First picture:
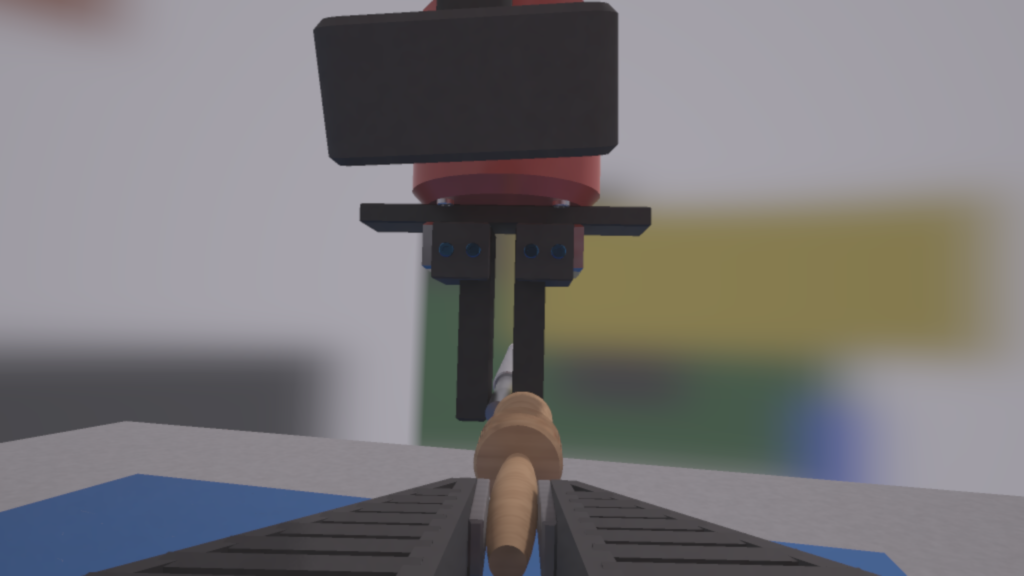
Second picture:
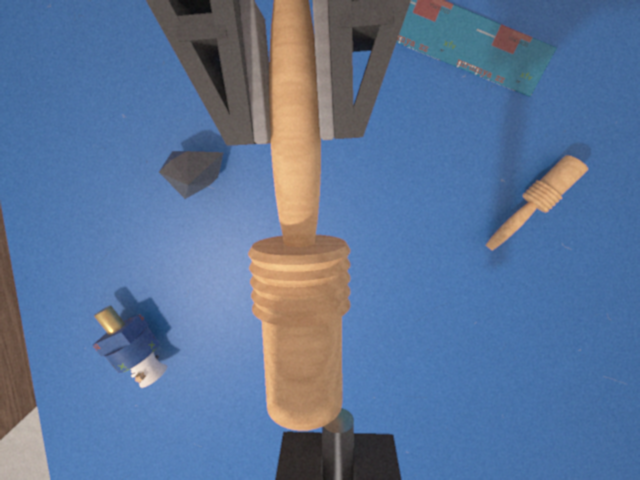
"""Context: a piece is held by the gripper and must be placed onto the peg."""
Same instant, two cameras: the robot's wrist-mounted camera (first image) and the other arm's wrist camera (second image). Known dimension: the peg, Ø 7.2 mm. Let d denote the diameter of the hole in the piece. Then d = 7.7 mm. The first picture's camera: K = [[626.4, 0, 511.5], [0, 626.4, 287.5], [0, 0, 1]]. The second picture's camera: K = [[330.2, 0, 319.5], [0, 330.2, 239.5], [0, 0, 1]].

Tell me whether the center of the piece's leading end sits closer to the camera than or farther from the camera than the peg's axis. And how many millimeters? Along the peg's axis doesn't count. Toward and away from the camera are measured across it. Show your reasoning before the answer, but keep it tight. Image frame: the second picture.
The second picture: leading end at [304, 402], peg at [337, 419]
The first picture: leading end at [522, 420], peg at [497, 413]
Let g be the gap along the axis, d the offset away from the second picture's camera, and s the offset to the right in the second picture
s ≈ -7.2 mm
In the second picture it looks 3.2 mm out along the axis: 0.72 g + 0.69 d + 0.04 s = 3.2
In the first picture it looks -0.3 mm out along the axis: 0.22 g + 0.91 d + 0.34 s = -0.3
Solving: g = 3.4 mm, d = 1.5 mm
So: farther, 1.5 mm

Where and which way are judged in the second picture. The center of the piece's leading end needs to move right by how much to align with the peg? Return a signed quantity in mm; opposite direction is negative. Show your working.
Leading end at [304, 402], peg at [337, 419]
Gap along the axis ≈ 3.4 mm
Pushed straight on, it lands at [305, 415]
Its miss has a component of 32.3 px left
Scale that way ≈ 4.5 px/mm
Offset = 32.3 / 4.5 = 7.2 mm
So: 7.2

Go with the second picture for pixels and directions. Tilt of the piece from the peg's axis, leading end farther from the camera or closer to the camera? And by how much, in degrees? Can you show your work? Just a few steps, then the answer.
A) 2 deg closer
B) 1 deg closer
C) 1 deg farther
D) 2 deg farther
If it were straight, the piece would be seen about 49° from end-on
It's seen about 51° from end-on
Its tail end leans 51 - 49 = 2° farther from the camera, so its leading end points closer to the camera
So: A
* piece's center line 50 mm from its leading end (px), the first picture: [515, 490]
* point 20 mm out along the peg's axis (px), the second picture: [337, 339]
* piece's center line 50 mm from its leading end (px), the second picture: [297, 172]
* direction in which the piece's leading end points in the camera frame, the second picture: [0.02, 0.98, 0.21]
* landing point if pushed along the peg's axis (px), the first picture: [523, 418]
